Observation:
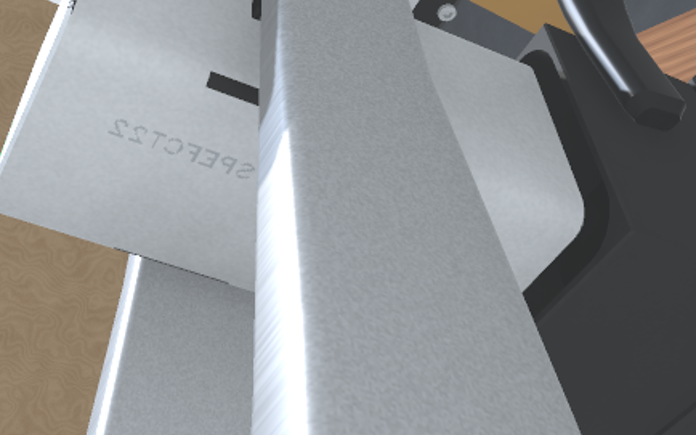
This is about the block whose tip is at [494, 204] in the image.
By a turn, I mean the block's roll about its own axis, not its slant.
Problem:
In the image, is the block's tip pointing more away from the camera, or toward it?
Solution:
Away
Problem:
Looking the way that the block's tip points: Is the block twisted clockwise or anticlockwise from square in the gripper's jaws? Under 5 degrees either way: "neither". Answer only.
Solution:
neither
